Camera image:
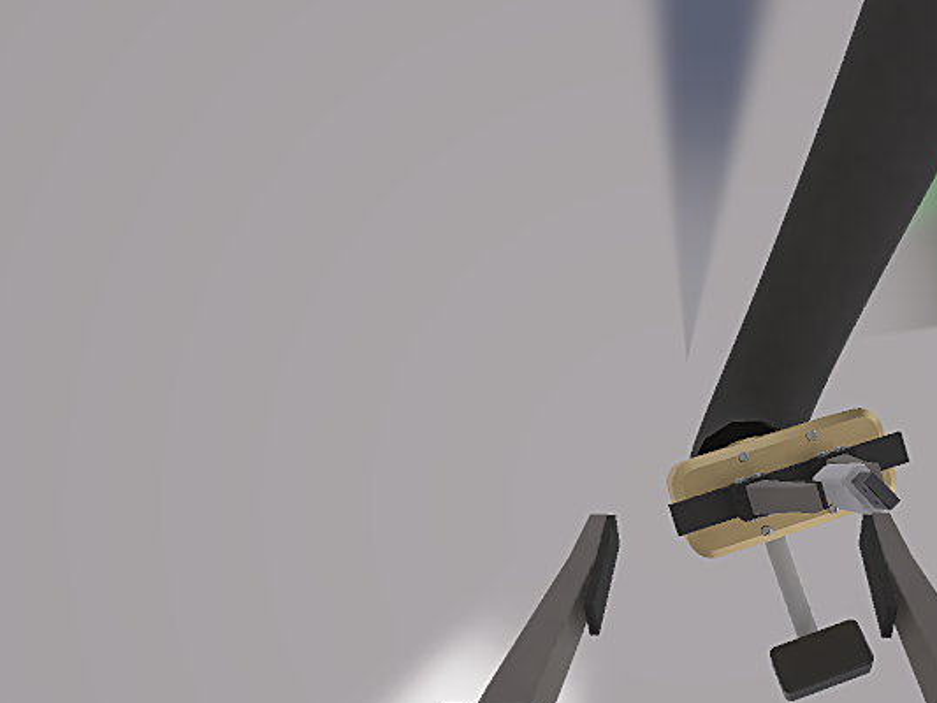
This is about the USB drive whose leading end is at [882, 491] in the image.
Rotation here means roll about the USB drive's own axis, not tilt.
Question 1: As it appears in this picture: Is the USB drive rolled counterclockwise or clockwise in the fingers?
counterclockwise
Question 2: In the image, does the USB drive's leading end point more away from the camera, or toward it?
toward
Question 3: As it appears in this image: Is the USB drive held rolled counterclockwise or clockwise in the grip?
counterclockwise
